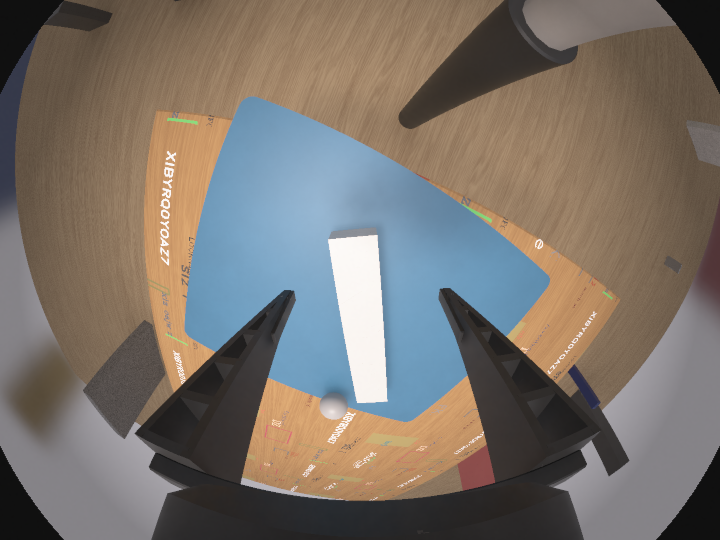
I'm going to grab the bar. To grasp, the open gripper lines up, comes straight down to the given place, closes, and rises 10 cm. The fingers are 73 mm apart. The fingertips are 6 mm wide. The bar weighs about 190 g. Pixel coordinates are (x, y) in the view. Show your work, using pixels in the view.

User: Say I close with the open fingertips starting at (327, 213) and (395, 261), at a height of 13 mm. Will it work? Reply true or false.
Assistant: Way in: clear.
The fingers overlap it by 10 mm from their tips.
They meet a corner or a slope.
That's too steep for friction to hold.
Answer: false
